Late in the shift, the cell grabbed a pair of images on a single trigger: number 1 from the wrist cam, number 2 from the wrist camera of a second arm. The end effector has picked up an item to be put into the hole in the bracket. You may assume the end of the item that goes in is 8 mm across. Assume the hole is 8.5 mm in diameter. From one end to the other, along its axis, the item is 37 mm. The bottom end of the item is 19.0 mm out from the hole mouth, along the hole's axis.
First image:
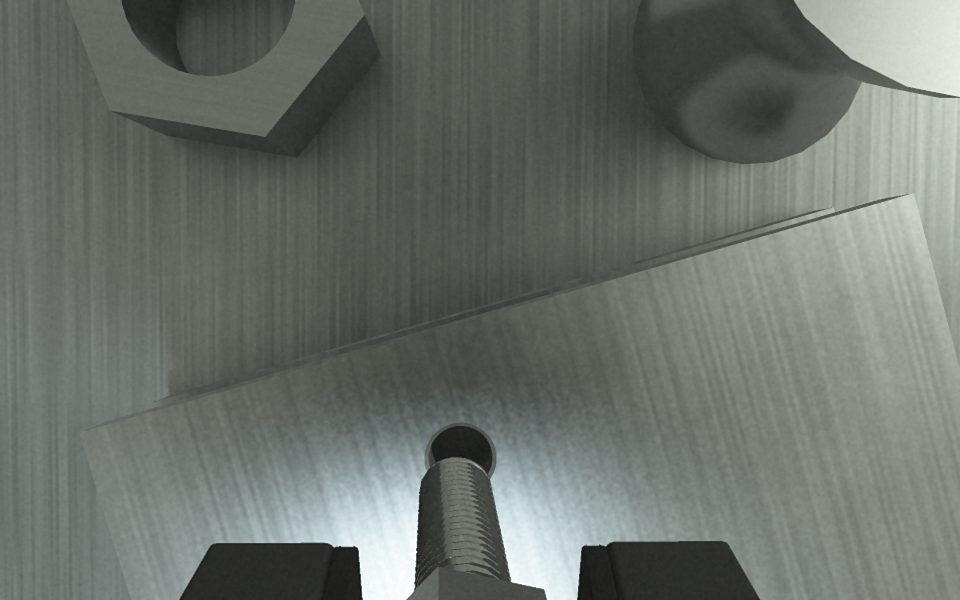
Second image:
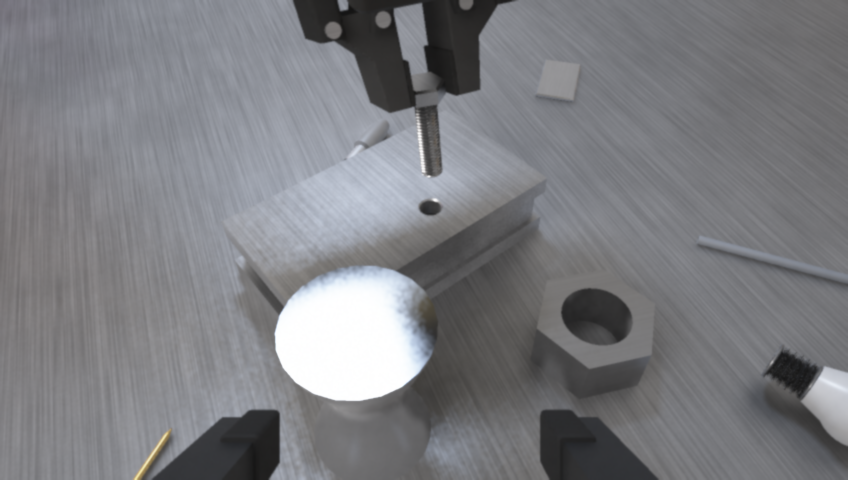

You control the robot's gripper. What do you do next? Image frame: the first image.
Tilt the item's back end 3° left and 5° up in the image, pivoting on its tip. Move the item 1.2 mm down in the image. Then guide it straight in.
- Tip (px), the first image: (455, 491)
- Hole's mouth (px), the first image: (460, 458)
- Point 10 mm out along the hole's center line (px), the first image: (459, 479)
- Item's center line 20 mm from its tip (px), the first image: (462, 581)
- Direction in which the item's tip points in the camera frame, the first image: [-0.06, -0.12, 0.99]
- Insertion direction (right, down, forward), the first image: [-0.01, -0.04, 1.00]
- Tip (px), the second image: (432, 171)
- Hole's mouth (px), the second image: (430, 206)
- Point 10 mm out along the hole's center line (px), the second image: (430, 187)
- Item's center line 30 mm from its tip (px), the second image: (425, 100)
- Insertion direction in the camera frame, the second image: [0.01, 0.68, 0.73]
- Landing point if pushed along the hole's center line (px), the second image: (432, 208)
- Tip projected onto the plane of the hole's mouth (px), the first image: (458, 449)
